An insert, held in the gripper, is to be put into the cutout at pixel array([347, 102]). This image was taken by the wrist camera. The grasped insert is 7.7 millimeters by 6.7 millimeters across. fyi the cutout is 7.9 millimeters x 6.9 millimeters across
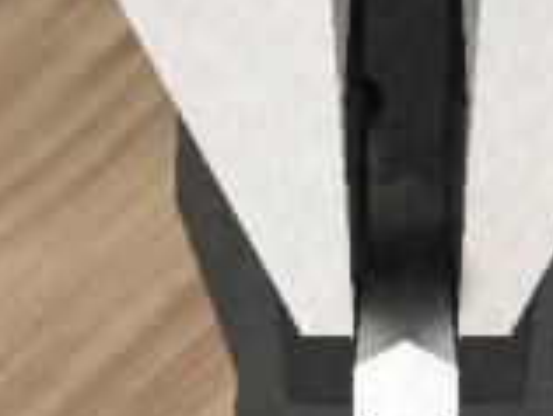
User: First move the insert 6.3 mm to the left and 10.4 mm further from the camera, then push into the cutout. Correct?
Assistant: No. That move goes the wrong way. Tilt the insert's tail end 11° further from the camera, pivoting on its tip. Turn it 6° clockwise, as seen from its tail end. Shift the insert 6.3 mm to the left and 10.4 mm nearer to the camera. Then push it straight in.

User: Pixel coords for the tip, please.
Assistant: (406, 210)

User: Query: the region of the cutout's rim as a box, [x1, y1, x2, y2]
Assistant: [312, 66, 383, 136]

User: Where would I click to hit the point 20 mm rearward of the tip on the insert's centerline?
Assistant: (406, 270)

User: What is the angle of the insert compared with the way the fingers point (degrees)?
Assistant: 62

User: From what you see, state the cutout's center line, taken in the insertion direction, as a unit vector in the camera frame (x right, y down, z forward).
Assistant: [-0.01, -0.48, 0.88]

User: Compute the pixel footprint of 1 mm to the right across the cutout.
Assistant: 9.9

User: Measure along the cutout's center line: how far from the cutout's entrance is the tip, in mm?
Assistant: 3.3 mm

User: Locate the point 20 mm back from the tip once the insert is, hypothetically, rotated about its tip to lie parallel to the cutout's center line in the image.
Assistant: (407, 309)

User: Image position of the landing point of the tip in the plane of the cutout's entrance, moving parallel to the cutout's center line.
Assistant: (405, 197)

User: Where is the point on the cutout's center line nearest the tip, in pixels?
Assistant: (346, 114)

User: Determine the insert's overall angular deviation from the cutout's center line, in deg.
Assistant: 11
